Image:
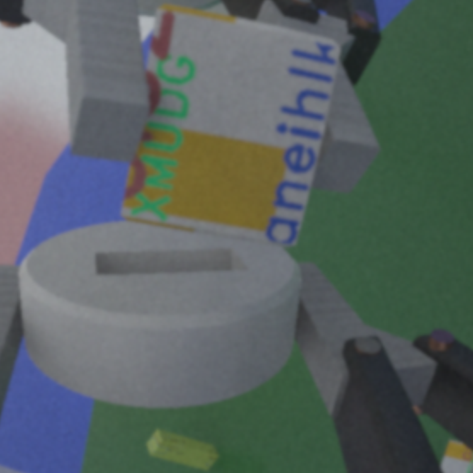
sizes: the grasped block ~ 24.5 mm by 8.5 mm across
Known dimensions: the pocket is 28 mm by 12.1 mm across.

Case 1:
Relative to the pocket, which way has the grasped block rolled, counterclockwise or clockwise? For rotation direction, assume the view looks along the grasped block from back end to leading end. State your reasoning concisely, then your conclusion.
Across its leading end, its midline runs from [127, 213] to [280, 239]
Matched to the pocket, that would run from [127, 216] to [278, 236]
So it's rolled about 6° clockwise
=> Clockwise
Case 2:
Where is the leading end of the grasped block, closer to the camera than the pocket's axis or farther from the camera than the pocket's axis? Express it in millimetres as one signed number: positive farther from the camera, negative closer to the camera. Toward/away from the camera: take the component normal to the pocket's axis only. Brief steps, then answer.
Leading end at [206, 227], pocket at [169, 261]
Gap along the axis ≈ 13.7 mm
Pushed straight in, it lands at [202, 313]
Its miss has a component of 51.3 px closer to the camera
Scale that way ≈ 2.29 px/mm
Offset = 51.3 / 2.29 = 22.4 mm
=> -22.4
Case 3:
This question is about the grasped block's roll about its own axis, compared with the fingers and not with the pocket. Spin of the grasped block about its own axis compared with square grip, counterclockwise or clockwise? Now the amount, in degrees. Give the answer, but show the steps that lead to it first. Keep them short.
Across its leading end, its midline runs from [127, 213] to [280, 239]
Square in the fingers, that would run from [128, 218] to [276, 234]
So it's rolled about 12° clockwise
=> Clockwise, 12°
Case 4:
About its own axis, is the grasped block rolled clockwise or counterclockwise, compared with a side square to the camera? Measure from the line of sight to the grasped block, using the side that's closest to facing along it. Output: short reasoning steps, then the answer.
Across its leading end, its midline runs from [127, 213] to [280, 239]
Square to the camera, that would run from [129, 210] to [282, 243]
So it's rolled about 9° counterclockwise
=> Counterclockwise
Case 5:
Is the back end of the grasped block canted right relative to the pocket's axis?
Yes
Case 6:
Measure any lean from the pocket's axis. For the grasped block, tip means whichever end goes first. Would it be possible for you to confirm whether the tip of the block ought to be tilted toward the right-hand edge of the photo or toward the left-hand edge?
It ought to be tilted toward the right-hand edge.
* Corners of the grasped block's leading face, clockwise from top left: [128, 206], [276, 232], [286, 247], [126, 220]
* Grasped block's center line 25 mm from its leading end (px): [241, 52]
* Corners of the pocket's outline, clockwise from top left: [95, 252], [232, 248], [248, 269], [95, 275]
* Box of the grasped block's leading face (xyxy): [126, 206, 286, 247]
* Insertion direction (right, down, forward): [0.01, 0.98, 0.20]
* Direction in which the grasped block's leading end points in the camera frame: [-0.17, 0.96, 0.24]
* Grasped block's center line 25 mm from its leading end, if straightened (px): [209, 48]
